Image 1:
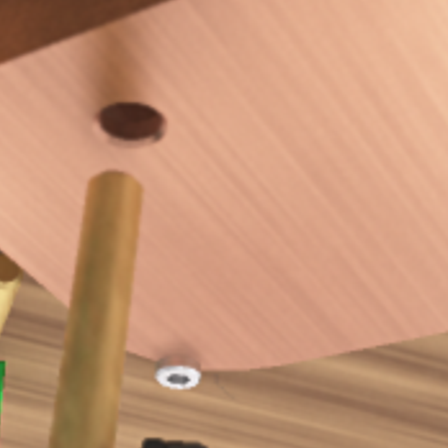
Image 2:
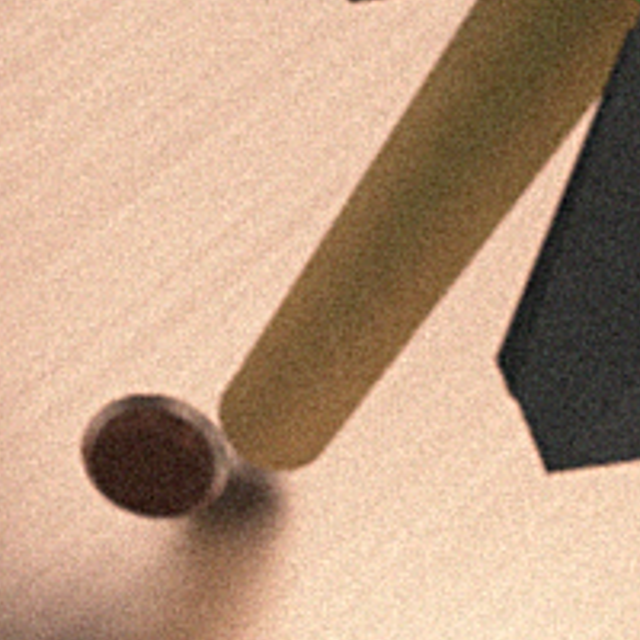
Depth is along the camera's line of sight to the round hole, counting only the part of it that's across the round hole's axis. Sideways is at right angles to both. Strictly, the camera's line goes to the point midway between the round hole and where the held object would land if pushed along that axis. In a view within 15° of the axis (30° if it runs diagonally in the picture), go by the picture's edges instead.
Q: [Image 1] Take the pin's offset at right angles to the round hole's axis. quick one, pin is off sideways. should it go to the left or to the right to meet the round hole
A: to the right
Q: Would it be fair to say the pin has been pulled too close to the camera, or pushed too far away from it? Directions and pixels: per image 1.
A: pushed
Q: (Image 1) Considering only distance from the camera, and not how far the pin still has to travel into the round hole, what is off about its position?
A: It is too far from the camera
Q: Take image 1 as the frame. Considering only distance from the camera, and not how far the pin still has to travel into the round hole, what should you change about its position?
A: Move it closer to the camera
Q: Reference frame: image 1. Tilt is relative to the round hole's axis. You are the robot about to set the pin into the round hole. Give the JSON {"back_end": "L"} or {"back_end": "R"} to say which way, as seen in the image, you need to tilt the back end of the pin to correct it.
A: {"back_end": "R"}
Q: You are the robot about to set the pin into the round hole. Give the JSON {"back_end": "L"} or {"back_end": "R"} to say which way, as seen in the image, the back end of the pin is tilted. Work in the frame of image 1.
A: {"back_end": "L"}
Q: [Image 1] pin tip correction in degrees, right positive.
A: -4
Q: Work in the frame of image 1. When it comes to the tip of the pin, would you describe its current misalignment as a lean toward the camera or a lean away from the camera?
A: Toward
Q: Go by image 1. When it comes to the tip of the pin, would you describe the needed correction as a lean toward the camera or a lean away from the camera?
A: Away
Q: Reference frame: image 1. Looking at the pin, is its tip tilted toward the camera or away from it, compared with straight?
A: toward
